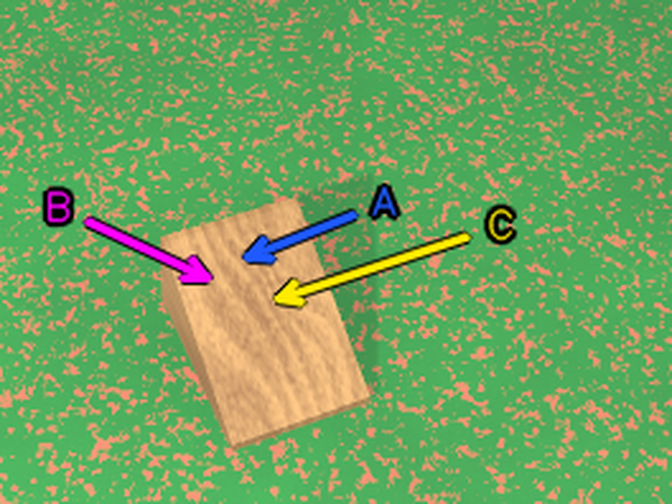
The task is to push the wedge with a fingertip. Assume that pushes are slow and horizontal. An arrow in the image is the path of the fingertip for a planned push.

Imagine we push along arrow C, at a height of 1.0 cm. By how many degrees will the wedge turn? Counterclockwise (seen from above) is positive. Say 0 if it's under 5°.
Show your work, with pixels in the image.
The push goes from [465, 237] to [278, 299].
In the image, it goes mostly left.
The center of mass is at [253, 309].
The push's line passes through the center of mass.
Pushing left, through the center of mass, slides it with almost no turn.
Answer: 0
